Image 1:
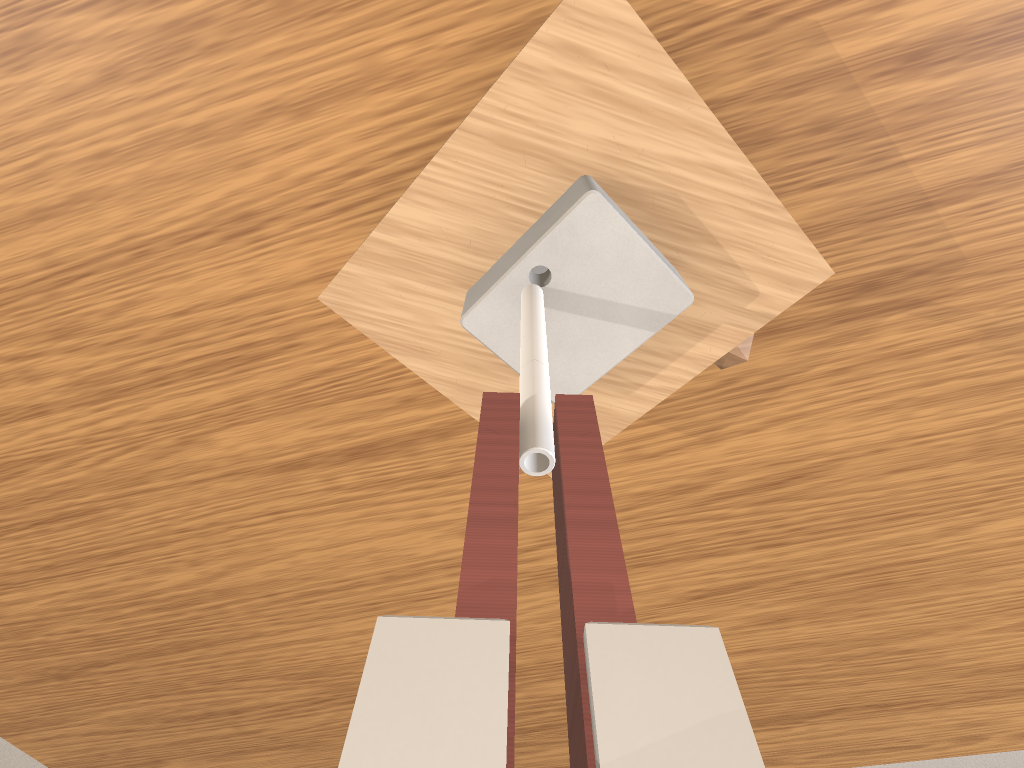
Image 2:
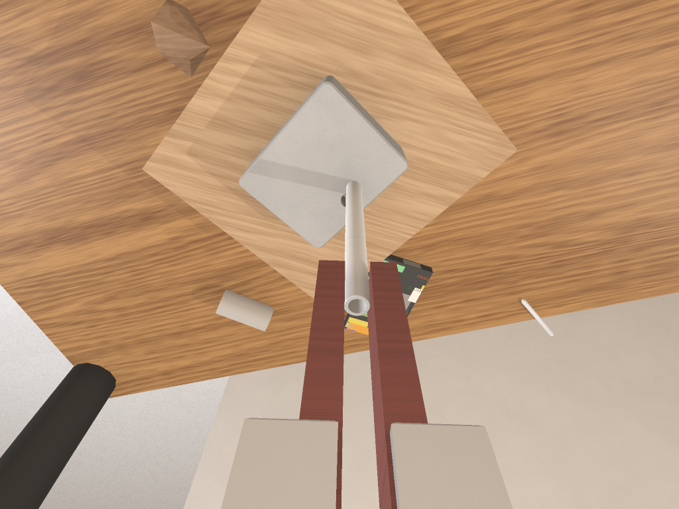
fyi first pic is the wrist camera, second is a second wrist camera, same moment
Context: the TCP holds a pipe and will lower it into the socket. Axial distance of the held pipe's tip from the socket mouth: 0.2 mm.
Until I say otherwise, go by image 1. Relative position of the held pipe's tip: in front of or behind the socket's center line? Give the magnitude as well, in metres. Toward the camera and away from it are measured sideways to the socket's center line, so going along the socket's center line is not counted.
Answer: 0.008 m behind

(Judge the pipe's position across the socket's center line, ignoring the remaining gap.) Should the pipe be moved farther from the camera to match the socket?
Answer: No

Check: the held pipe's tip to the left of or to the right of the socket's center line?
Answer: Left

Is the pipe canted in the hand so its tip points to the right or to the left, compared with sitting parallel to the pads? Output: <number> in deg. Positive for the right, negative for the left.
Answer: 0

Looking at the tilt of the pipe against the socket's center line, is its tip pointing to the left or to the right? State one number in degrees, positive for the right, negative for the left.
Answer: 0
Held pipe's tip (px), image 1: [532, 294]
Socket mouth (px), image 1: [540, 276]
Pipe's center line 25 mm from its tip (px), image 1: [532, 319]
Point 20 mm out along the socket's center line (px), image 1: [541, 295]
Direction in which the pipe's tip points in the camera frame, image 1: [0.02, -0.52, 0.85]
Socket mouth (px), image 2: [348, 200]
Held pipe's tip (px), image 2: [353, 188]
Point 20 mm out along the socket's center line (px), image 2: [348, 214]
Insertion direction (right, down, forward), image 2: [0.03, -0.52, 0.86]
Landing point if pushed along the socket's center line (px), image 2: [353, 188]
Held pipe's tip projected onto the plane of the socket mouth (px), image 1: [532, 294]
